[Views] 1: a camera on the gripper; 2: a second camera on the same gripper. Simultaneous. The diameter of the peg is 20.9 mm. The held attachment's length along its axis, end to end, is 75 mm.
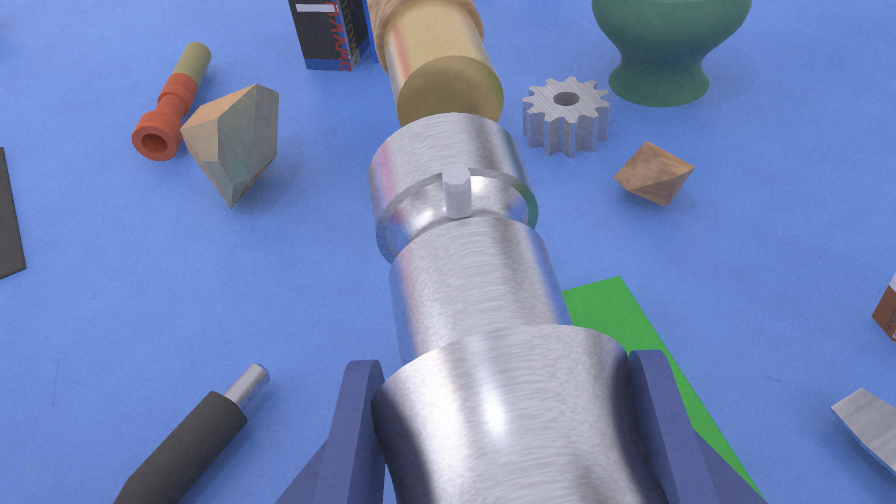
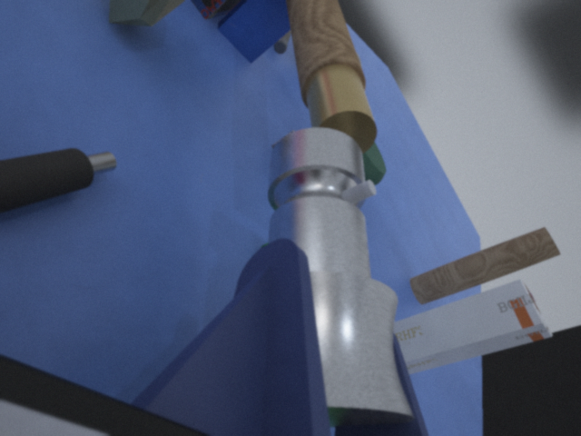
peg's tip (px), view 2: (345,137)
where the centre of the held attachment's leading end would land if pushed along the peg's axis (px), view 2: (313,148)
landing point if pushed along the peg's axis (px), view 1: (439,154)
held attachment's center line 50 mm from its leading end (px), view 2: (318,309)
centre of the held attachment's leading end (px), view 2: (316,161)
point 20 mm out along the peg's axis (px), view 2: (356,181)

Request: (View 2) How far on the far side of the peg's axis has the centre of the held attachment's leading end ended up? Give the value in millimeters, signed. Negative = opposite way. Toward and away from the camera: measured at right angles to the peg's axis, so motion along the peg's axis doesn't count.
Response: 1.3

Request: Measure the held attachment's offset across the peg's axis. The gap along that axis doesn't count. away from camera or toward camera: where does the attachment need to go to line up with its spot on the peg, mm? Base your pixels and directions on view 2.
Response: toward camera, 1.3 mm

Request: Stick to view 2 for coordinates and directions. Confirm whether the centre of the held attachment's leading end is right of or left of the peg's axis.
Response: left
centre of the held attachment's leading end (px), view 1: (444,173)
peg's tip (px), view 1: (450,106)
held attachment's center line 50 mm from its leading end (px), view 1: (501,405)
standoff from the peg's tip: 6.6 mm
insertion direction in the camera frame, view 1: [-0.16, -0.68, 0.72]

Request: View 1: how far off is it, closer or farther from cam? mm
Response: farther, 9.9 mm

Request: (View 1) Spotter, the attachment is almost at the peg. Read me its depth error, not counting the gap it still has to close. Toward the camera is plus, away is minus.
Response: -9.9 mm
